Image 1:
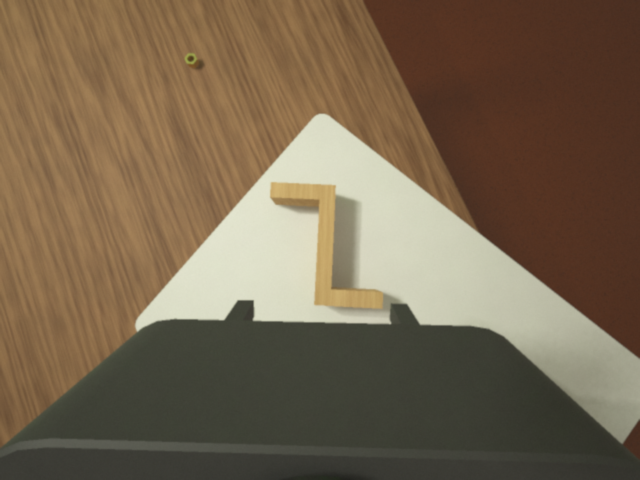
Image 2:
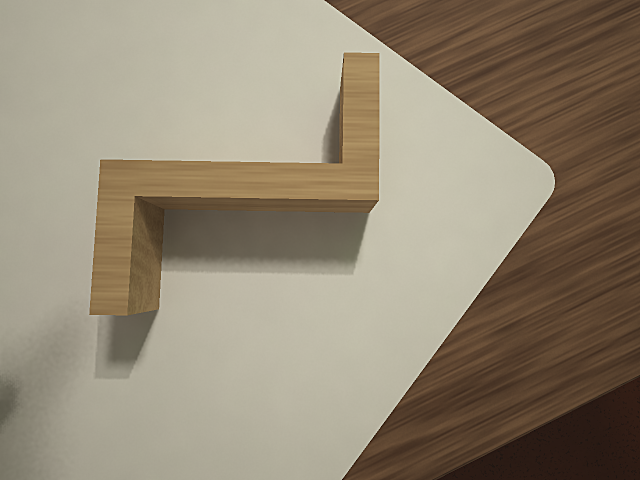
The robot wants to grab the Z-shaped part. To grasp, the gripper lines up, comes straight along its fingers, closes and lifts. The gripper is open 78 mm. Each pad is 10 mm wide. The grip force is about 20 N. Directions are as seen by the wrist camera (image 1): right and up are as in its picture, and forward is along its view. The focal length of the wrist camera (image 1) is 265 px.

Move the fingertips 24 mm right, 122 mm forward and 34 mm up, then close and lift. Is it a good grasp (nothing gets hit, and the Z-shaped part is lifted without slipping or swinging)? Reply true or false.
true
